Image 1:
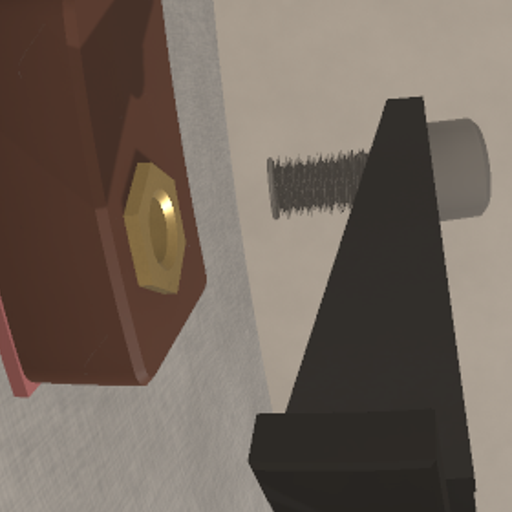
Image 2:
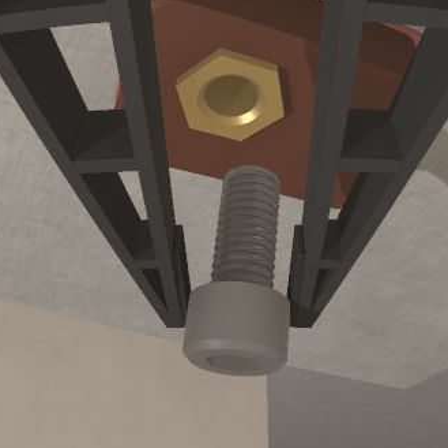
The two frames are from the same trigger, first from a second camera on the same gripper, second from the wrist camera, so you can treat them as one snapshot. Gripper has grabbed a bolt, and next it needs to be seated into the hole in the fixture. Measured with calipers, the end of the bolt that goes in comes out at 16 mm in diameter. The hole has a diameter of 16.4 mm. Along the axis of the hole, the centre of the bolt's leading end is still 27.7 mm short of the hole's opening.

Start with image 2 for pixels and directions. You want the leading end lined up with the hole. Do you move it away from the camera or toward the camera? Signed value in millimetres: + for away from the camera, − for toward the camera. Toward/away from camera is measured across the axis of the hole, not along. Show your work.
Image 2: leading end at (251, 181), hole at (231, 100)
Image 1: leading end at (270, 188), hole at (163, 229)
Let g be the gap along the axis, d the offset away from image 2's camera, and s the offset to the right in image 2
s ≈ 5.9 mm
In image 2 it looks 21.9 mm out along the axis: 0.64 g + 0.77 d - 0.02 s = 21.9
In image 1 it looks 26.4 mm out along the axis: 0.94 g + 0.26 d - 0.21 s = 26.4
Solving: g = 27.9 mm, d = 5.4 mm
Answer: -5.4
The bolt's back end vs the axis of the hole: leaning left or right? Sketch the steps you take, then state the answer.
Leading end at (251, 181)
50 mm back along its center line: (234, 357)
If it were straight, that would be at (253, 349)
The difference has a component of 19.3 px left
At about 4.34 px/mm, that's 19.3 / 4.34 = 4.4 mm
Its back end leans asin(4.4 / 50) = 5° that way, so its leading end points right
Answer: left
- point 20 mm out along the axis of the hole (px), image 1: (241, 224)
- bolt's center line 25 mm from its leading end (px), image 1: (373, 179)
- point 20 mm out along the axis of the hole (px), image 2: (230, 147)
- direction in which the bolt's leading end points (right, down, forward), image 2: [0.09, -0.91, 0.40]
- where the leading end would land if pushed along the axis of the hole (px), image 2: (250, 114)
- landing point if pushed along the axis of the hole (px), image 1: (161, 197)
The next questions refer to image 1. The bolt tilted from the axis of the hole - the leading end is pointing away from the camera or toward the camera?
toward
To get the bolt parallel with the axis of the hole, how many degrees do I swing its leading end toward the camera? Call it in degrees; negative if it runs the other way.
-8
